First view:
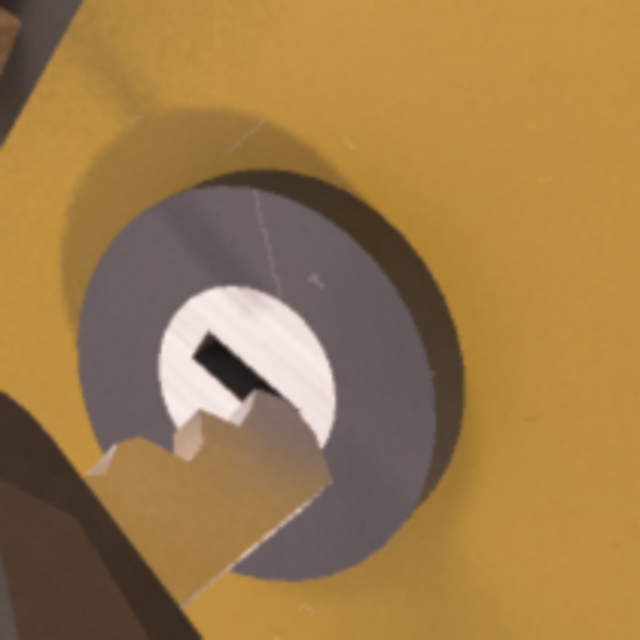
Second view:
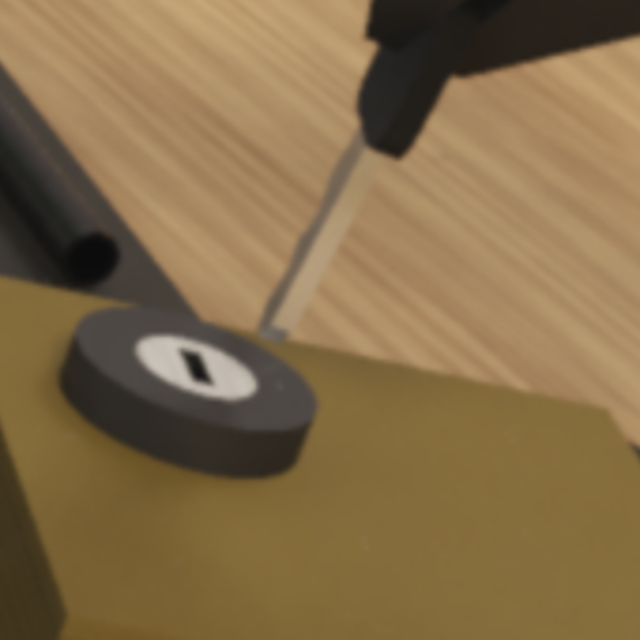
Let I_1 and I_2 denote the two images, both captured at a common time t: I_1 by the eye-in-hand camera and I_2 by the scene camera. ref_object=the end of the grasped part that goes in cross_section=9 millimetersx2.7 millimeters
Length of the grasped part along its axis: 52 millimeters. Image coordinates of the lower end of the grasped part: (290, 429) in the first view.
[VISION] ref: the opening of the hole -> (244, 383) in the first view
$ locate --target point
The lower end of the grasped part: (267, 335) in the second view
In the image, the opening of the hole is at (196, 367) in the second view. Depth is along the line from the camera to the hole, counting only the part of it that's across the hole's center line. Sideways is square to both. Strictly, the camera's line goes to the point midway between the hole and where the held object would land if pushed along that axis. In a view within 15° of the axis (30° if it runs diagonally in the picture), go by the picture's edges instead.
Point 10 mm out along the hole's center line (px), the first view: (183, 427)
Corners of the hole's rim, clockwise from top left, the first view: (208, 329), (301, 410), (281, 438), (190, 357)
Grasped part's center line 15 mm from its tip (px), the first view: (203, 487)
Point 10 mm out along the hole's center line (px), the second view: (222, 295)
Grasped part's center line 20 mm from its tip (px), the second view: (343, 193)
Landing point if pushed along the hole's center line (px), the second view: (244, 398)
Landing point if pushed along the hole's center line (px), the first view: (337, 389)
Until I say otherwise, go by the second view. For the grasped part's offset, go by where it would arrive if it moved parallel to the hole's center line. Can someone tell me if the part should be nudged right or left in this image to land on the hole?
It should be nudged left.
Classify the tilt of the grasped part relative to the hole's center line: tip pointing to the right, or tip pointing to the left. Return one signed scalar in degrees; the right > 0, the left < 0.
-7
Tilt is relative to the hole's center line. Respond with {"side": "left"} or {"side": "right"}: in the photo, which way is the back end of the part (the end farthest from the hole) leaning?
{"side": "right"}
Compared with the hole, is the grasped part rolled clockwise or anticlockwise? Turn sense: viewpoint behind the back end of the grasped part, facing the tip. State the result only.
Clockwise
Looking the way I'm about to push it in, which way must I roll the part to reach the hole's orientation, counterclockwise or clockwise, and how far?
Counterclockwise, 10°.
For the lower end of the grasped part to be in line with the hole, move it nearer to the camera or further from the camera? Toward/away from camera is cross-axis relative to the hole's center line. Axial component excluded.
Further
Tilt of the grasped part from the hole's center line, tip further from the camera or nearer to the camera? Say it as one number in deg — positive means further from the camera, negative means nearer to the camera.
-3
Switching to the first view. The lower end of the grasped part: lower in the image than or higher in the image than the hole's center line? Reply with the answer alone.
Lower
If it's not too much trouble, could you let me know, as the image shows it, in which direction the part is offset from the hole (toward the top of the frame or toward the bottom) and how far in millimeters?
Toward the bottom of the frame, 4 mm
